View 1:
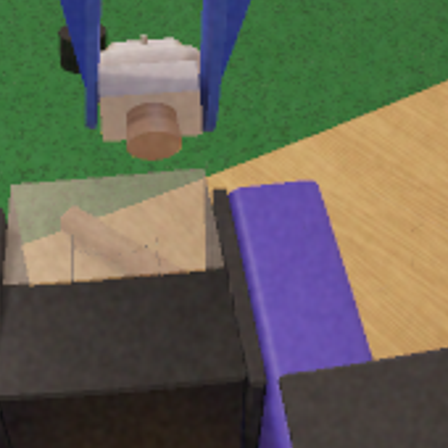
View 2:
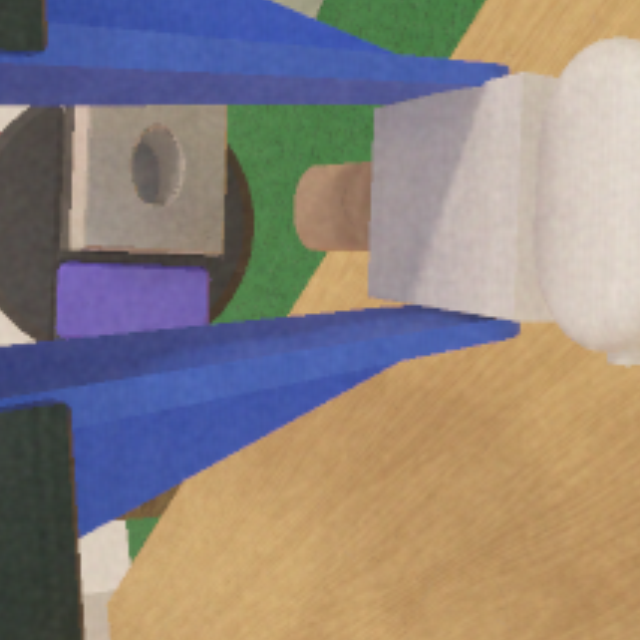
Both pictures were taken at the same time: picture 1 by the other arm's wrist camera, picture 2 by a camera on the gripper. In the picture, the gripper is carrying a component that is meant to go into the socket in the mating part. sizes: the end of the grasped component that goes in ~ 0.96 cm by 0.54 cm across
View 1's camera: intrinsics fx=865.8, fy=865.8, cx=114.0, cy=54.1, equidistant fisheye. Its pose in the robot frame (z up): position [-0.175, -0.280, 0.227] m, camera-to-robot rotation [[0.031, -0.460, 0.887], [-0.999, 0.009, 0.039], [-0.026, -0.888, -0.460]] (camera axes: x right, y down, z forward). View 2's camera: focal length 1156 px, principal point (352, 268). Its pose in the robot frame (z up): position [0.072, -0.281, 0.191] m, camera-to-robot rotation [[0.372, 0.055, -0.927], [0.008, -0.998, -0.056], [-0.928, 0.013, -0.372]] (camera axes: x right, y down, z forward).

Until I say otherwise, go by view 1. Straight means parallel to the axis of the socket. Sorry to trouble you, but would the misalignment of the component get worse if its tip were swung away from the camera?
No

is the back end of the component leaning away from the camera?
yes

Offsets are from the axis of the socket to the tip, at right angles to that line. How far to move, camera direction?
12.0 mm toward the camera.

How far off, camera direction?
12.0 mm too far from the camera.

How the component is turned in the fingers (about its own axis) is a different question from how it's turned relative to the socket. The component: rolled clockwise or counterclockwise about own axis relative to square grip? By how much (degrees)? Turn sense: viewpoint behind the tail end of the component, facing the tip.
clockwise, 6 deg

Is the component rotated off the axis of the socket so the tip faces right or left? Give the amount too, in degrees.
left, 1 deg

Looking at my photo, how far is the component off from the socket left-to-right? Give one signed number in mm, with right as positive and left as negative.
+7.4 mm
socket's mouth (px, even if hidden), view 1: (113, 234)
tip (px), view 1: (154, 146)
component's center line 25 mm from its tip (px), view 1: (149, 104)
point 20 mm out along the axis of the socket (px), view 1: (107, 144)
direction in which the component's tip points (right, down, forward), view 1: [-0.01, 0.23, -0.97]
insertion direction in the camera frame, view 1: [0.04, 0.49, -0.87]
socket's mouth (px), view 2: (157, 166)
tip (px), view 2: (312, 208)
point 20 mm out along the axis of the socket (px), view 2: (186, 149)
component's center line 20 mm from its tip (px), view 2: (423, 204)
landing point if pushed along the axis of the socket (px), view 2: (238, 224)
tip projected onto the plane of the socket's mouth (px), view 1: (174, 292)

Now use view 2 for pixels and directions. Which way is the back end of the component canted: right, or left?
It's canted right.
